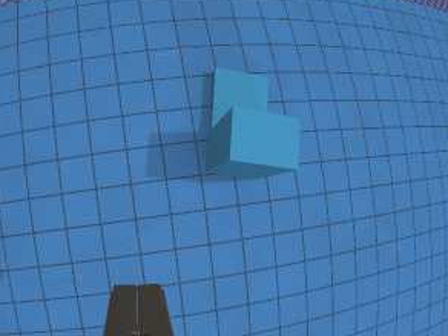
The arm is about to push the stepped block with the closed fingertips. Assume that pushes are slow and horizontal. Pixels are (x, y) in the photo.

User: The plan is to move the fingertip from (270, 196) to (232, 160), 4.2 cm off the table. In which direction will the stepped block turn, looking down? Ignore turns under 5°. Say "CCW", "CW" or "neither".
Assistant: CW
